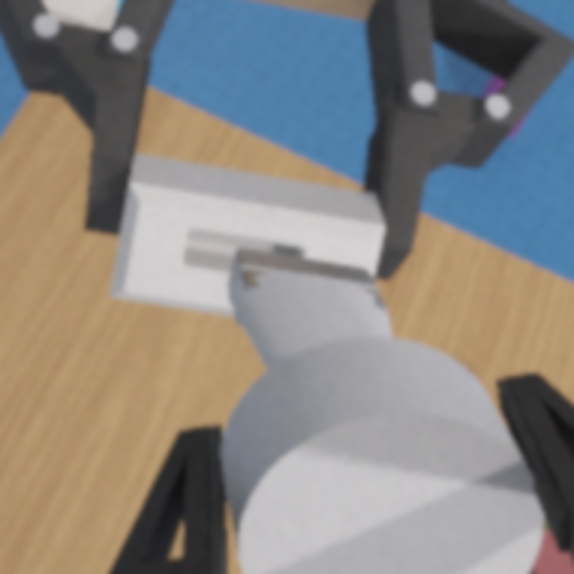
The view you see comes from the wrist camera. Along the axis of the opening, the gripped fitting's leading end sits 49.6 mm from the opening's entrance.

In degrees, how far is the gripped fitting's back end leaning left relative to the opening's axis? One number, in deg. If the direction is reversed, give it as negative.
-6
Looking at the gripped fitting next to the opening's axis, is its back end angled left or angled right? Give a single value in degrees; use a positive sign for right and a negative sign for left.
6
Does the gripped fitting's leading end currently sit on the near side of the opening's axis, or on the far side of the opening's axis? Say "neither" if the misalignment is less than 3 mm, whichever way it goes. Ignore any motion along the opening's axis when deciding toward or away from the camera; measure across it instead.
near side
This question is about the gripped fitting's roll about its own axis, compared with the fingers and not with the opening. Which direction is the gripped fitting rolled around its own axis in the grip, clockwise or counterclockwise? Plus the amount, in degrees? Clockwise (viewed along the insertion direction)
23° clockwise
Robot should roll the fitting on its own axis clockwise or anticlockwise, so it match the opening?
anticlockwise
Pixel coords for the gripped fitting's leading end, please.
(297, 275)
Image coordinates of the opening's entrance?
(242, 257)
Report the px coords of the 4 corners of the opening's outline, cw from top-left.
(188, 230), (302, 249), (295, 285), (181, 266)
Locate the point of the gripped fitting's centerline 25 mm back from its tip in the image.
(331, 366)
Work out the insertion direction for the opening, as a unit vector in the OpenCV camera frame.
[-0.05, -0.22, 0.97]
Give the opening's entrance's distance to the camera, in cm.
25.7 cm
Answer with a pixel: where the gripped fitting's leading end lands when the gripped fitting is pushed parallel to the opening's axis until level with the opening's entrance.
(282, 167)
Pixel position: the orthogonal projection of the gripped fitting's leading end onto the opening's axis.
(246, 384)
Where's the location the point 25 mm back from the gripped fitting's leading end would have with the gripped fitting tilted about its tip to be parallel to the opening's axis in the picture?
(307, 351)
